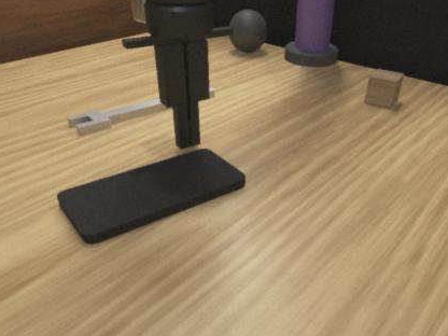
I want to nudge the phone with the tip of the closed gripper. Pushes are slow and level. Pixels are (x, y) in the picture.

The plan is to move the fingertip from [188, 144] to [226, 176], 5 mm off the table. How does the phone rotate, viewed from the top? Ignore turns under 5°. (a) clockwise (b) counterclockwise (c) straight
a
